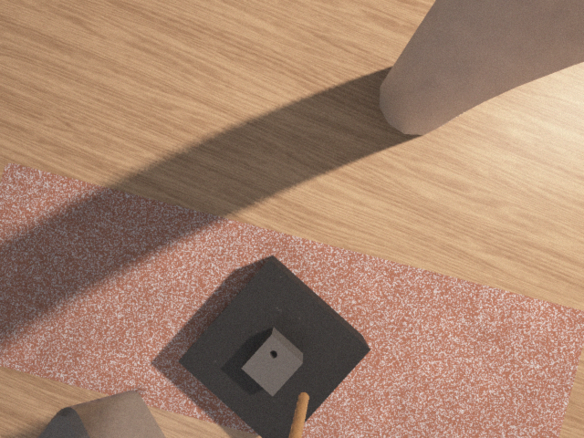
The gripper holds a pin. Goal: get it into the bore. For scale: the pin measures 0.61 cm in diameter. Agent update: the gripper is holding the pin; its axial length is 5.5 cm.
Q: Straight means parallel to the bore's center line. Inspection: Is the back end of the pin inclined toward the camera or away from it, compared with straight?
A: The back end is inclined 4° away from the camera.
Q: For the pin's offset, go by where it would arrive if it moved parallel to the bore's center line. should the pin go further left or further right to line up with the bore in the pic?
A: further left
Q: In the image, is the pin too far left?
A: No
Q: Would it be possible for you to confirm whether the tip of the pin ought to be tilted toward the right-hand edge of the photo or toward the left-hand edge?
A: It ought to be tilted toward the left-hand edge.
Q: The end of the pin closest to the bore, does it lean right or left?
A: It leans right.
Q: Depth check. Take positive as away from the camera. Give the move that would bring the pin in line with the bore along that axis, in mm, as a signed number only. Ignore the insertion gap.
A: +12.3
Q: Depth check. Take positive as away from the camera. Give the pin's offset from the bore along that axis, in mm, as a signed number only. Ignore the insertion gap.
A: -12.3
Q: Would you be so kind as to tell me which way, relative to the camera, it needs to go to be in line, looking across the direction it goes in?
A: Away from the camera
